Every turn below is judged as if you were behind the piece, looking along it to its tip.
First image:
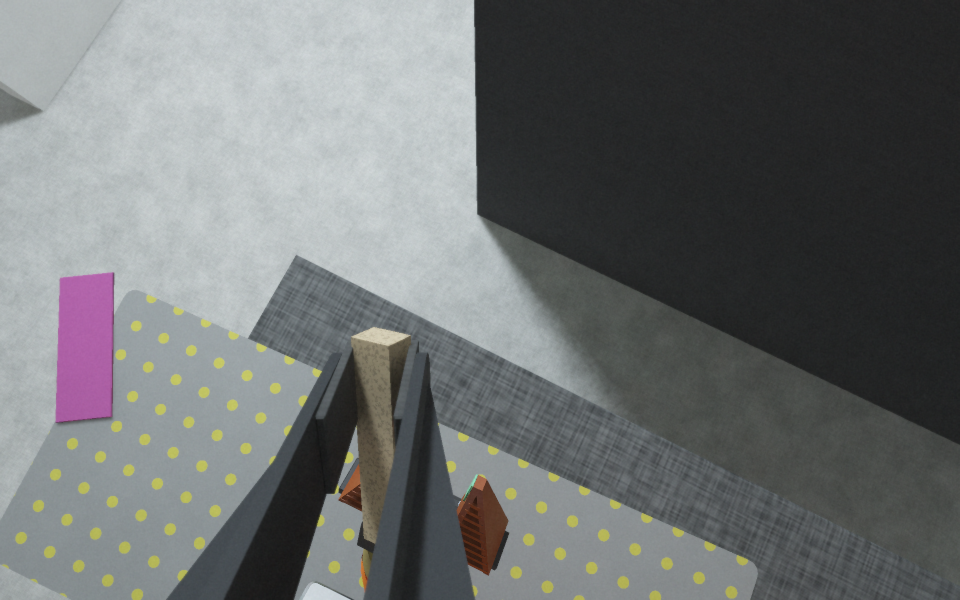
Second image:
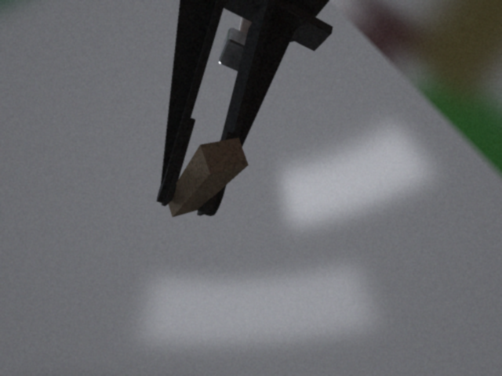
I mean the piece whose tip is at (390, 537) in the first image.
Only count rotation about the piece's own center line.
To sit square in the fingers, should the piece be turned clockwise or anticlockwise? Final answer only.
anticlockwise
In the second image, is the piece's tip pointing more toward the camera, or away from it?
toward
